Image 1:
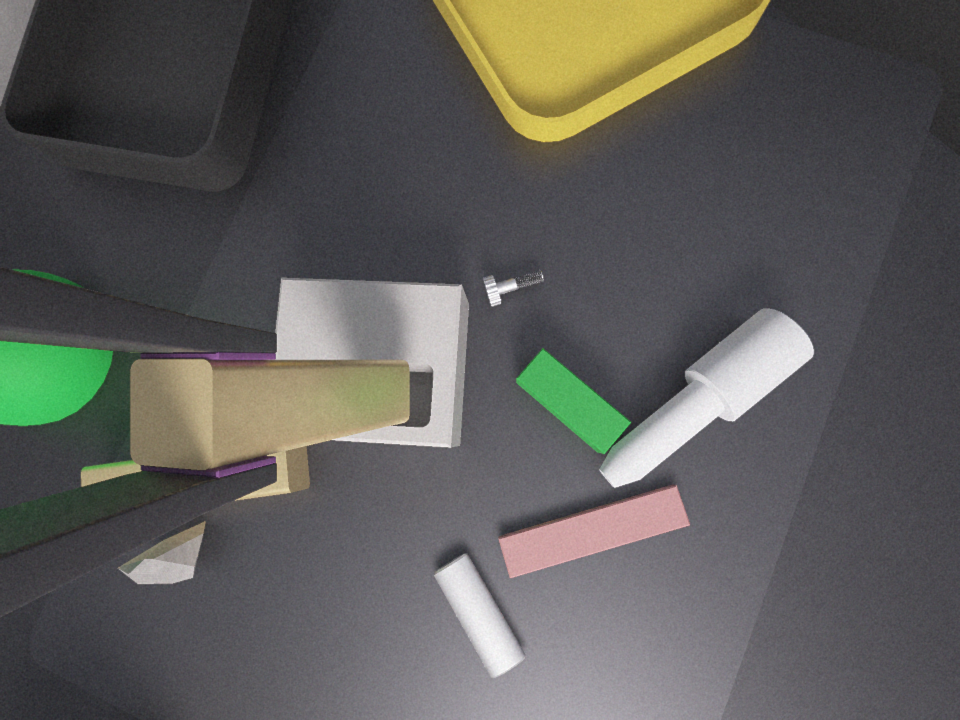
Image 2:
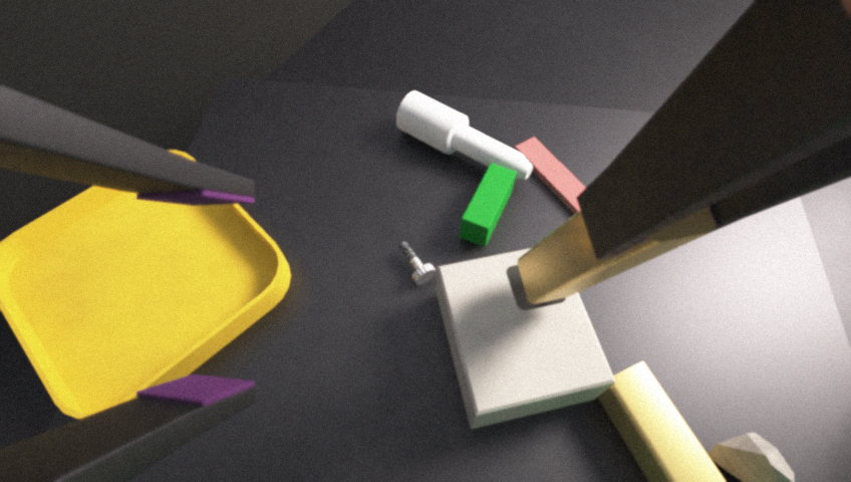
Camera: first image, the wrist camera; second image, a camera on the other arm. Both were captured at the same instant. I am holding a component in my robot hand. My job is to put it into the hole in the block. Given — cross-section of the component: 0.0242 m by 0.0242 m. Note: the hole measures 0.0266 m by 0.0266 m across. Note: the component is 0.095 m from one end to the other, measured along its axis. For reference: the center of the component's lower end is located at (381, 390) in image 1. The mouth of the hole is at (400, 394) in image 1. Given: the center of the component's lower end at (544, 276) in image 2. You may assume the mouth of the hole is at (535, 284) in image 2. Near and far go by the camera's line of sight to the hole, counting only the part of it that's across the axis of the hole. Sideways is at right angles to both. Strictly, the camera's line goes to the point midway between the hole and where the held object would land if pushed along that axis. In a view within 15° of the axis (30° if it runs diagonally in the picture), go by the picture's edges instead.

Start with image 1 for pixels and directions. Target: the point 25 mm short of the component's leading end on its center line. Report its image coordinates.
(345, 394)
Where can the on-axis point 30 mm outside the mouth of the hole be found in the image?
(382, 388)
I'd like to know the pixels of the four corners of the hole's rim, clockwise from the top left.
(372, 361), (434, 364), (429, 428), (366, 424)
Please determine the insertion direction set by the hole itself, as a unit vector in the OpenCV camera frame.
[0.07, 0.14, 0.99]
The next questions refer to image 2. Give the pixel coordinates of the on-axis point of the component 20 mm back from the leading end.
(562, 266)
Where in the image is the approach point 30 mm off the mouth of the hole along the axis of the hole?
(547, 256)
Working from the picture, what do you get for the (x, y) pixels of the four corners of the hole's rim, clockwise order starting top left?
(504, 267), (550, 257), (568, 301), (519, 312)
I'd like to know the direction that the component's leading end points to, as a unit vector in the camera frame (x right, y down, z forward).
[-0.19, 0.30, 0.93]
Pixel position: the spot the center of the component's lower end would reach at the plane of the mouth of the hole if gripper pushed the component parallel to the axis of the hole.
(538, 290)
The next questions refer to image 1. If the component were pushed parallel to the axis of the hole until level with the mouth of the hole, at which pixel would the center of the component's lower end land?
(390, 393)
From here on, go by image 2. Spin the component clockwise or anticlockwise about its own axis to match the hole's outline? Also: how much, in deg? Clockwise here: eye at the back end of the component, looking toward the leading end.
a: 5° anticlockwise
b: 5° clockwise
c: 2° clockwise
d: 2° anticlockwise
c
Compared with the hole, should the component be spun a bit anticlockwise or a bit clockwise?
clockwise
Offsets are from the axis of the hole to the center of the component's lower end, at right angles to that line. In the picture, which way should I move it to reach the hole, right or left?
left
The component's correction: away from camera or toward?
Away from the camera.
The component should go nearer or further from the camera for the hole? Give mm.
Further, 3.1 mm.
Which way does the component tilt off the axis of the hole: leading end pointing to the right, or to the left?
left
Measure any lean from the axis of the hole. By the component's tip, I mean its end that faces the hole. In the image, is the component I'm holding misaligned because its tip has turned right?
No
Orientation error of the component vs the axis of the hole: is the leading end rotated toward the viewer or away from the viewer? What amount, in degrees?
away, 6°
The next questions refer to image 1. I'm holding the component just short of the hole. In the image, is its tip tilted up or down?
Up
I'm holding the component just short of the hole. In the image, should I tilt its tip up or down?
Down
